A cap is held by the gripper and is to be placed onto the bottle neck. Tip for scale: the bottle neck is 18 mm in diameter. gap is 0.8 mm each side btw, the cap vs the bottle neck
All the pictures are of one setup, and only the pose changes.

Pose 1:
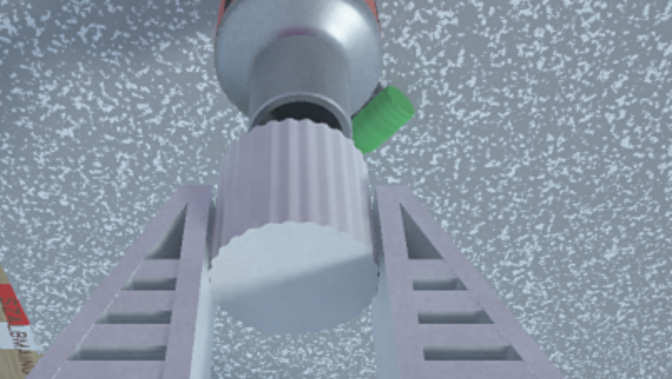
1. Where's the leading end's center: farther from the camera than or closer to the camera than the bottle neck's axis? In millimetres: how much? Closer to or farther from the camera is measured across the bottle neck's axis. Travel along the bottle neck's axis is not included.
Farther, 1.5 mm
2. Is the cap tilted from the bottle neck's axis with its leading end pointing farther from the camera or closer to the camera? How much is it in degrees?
0.0 degrees
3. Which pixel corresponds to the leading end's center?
(293, 180)
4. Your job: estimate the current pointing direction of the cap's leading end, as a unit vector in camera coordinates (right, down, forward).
[0.00, -0.72, 0.69]

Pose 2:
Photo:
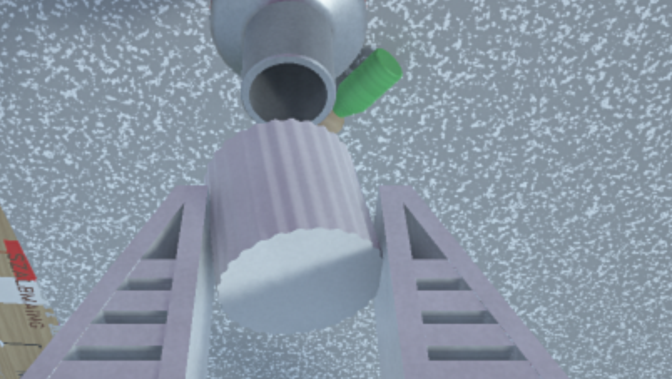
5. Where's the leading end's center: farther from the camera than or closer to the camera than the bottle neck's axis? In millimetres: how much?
Closer, 1.6 mm
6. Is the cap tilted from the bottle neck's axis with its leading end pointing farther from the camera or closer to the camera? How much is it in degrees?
Closer, 0.3 degrees
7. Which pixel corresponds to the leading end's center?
(279, 178)
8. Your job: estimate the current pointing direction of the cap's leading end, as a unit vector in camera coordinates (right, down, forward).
[-0.16, -0.75, 0.64]

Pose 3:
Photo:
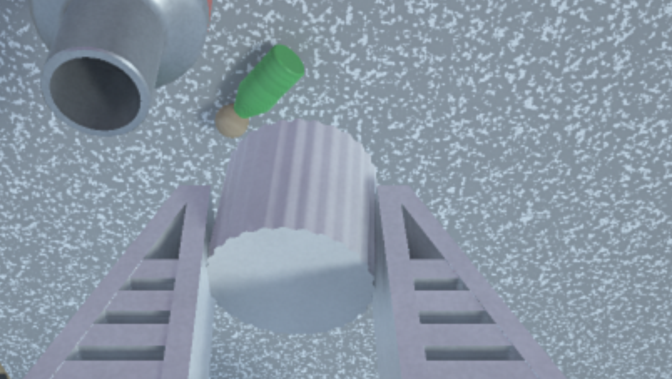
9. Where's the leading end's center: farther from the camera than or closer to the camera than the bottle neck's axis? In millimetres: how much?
Farther, 0.8 mm
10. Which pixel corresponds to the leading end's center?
(301, 178)
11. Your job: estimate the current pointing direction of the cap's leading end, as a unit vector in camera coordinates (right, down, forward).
[0.09, -0.75, 0.65]

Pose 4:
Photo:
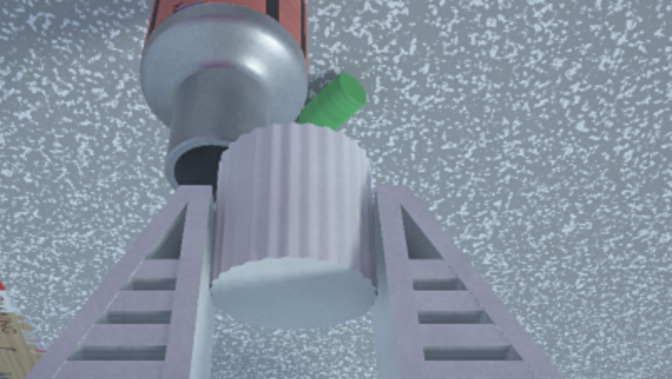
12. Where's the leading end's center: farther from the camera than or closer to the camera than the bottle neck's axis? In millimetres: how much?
Closer, 9.6 mm
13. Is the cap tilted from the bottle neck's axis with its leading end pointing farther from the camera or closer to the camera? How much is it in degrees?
Closer, 8.1 degrees
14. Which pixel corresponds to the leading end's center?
(295, 172)
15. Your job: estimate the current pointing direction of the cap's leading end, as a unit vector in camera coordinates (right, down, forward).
[0.02, -0.87, 0.49]

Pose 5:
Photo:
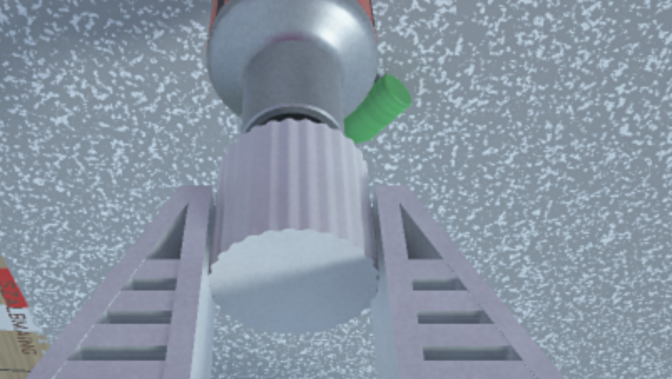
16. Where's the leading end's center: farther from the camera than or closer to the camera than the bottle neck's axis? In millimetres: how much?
0.0 mm
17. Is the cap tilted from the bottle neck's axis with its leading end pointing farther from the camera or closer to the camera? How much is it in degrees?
0.0 degrees
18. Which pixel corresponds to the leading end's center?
(292, 178)
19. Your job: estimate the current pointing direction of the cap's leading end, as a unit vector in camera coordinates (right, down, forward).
[0.00, -0.76, 0.65]

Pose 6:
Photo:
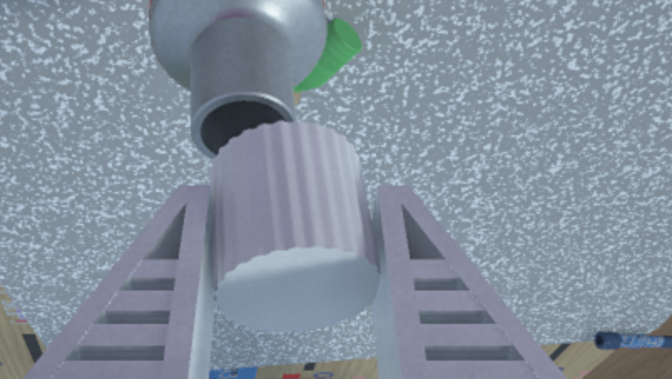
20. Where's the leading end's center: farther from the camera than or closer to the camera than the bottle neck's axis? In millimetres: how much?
Farther, 0.2 mm
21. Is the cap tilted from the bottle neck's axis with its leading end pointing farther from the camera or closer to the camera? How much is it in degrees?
Closer, 0.1 degrees
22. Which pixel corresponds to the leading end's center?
(284, 174)
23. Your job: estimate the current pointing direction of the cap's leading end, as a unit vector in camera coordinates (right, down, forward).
[-0.09, -0.83, 0.54]

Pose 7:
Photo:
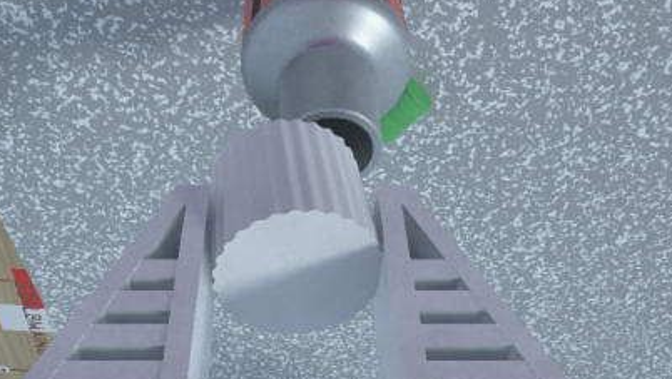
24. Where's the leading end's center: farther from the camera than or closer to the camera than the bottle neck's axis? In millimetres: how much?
Closer, 0.7 mm
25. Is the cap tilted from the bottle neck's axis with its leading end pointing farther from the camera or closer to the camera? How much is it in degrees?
Farther, 6.9 degrees
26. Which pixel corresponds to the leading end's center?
(284, 183)
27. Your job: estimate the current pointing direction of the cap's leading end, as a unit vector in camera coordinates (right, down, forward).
[-0.10, -0.67, 0.74]

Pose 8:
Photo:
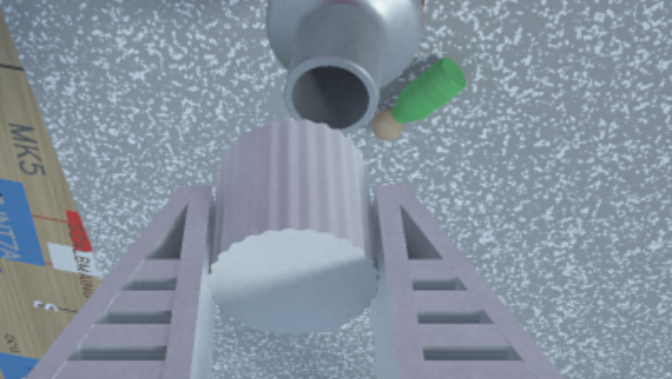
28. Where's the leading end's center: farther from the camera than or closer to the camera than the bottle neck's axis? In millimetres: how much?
Closer, 2.0 mm
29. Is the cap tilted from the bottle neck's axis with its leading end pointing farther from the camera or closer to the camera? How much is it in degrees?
Farther, 1.4 degrees
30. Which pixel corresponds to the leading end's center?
(292, 178)
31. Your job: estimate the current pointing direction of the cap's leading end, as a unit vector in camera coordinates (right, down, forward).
[0.00, -0.76, 0.65]
